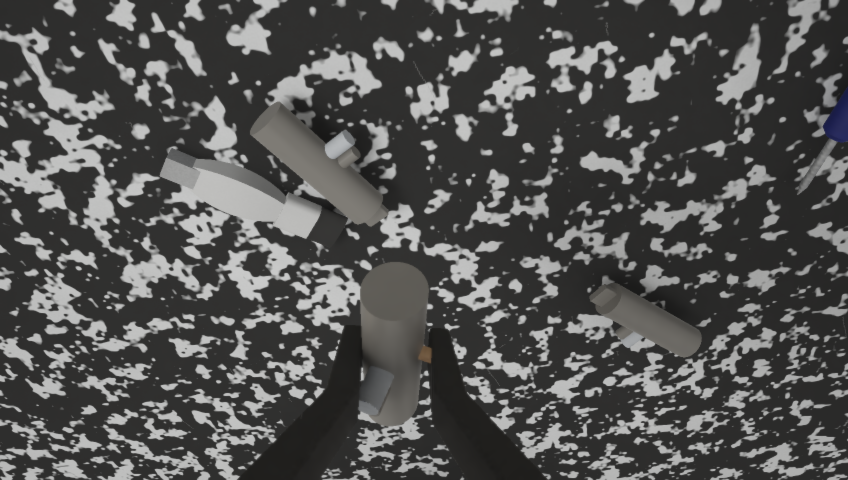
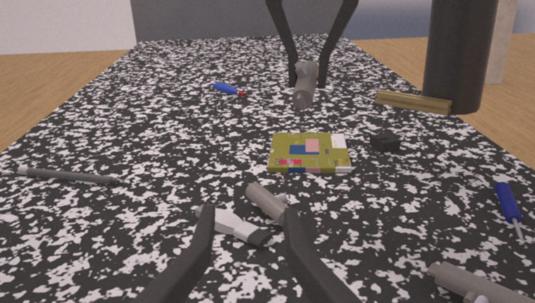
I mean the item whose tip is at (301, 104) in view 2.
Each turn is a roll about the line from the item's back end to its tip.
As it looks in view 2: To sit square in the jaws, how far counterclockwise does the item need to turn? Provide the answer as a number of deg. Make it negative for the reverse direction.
-21
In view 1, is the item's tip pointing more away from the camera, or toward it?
away
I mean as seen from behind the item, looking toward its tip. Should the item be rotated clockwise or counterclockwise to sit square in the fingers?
counterclockwise
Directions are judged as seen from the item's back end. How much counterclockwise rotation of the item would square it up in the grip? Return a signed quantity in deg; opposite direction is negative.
21
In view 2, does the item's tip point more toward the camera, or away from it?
toward
